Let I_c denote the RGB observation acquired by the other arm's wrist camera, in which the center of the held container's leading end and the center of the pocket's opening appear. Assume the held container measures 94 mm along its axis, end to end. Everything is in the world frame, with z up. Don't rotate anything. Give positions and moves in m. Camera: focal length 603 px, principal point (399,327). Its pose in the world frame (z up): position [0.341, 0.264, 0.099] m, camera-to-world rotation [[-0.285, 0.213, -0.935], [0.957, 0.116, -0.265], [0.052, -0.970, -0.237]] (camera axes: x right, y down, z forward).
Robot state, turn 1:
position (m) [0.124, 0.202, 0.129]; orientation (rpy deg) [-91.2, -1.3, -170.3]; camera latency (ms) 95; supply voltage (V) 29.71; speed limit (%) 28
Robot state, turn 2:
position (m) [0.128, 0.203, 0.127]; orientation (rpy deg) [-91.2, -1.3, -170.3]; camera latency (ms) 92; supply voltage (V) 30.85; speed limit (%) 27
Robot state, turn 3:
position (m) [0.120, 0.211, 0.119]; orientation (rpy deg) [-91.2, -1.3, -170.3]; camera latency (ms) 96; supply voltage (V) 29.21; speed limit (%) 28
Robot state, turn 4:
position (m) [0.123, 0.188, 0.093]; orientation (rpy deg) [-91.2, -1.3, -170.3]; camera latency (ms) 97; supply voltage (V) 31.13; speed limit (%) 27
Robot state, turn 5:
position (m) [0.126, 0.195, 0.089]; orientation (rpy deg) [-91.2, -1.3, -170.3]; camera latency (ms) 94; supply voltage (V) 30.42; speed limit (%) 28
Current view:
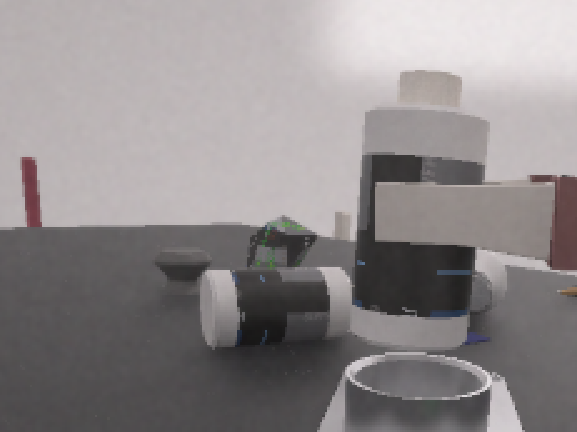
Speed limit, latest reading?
28%
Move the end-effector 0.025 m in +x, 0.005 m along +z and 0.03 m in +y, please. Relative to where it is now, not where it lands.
[0.025, 0.030, 0.005]
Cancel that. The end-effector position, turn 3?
[0.120, 0.211, 0.119]
